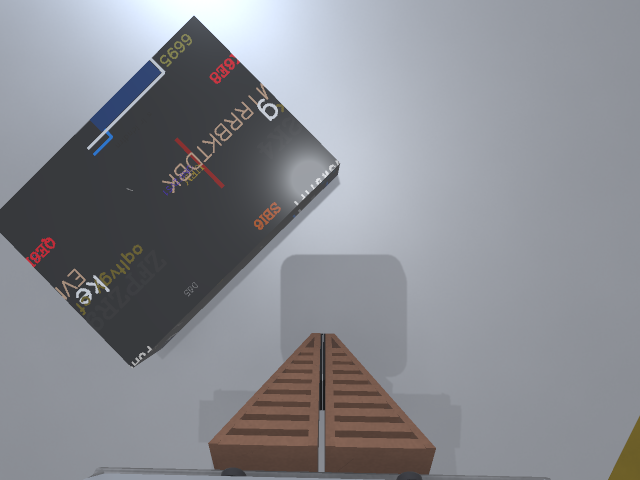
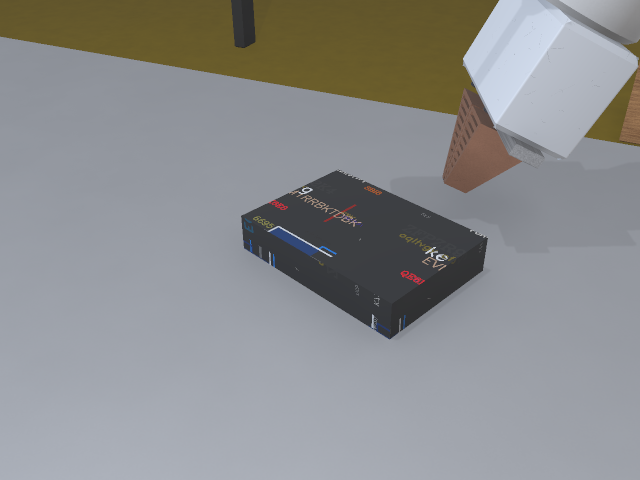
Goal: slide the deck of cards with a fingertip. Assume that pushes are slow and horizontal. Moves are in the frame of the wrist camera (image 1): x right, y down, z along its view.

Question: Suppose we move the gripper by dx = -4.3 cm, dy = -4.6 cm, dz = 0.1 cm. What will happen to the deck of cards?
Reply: It slides along with almost no turn.
